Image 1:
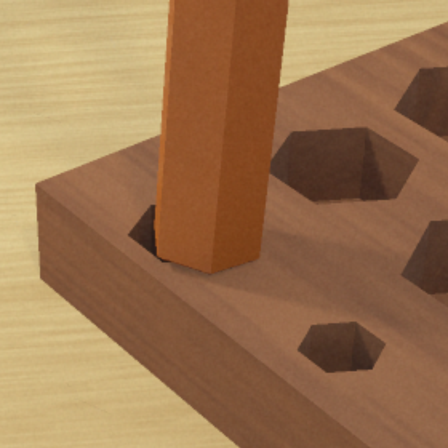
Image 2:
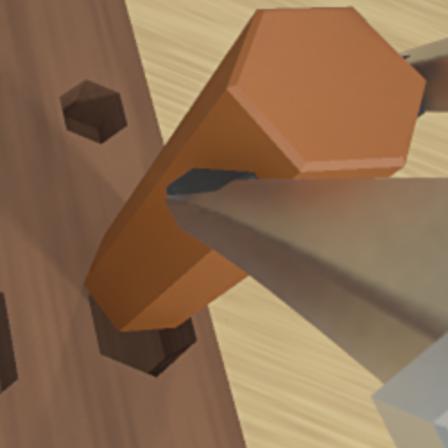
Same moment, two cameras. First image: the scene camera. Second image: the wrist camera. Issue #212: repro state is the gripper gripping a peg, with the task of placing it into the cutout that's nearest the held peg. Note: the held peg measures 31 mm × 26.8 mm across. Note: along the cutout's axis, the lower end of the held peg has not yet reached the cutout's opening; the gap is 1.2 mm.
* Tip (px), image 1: (206, 244)
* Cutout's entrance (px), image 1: (186, 231)
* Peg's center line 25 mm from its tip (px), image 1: (213, 161)
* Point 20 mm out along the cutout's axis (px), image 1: (187, 167)
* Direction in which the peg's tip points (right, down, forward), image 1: [-0.04, 0.77, 0.64]
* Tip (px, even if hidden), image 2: (138, 281)
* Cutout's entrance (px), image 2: (142, 317)
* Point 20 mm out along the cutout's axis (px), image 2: (169, 298)
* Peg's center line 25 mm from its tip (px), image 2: (164, 254)
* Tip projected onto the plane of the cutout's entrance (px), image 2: (136, 282)
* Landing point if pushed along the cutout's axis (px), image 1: (205, 248)
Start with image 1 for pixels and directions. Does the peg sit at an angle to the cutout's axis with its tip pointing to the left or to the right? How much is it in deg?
3 deg left
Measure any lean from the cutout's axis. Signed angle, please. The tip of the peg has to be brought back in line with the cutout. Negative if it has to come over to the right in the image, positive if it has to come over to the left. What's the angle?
-3°
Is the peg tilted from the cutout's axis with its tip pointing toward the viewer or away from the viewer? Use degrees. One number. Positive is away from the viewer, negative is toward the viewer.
-3
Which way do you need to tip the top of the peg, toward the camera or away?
toward
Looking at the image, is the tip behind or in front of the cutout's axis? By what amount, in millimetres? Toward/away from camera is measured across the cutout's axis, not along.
8.1 mm in front
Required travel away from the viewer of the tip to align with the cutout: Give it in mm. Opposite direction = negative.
+8.1
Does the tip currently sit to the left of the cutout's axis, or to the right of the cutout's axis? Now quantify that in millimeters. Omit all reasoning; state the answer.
5.4 mm right
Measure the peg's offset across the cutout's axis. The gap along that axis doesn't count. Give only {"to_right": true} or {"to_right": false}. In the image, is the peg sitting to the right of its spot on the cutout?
{"to_right": true}
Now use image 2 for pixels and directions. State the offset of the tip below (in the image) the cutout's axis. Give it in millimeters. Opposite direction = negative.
-9.7
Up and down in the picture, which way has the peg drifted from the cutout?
Up
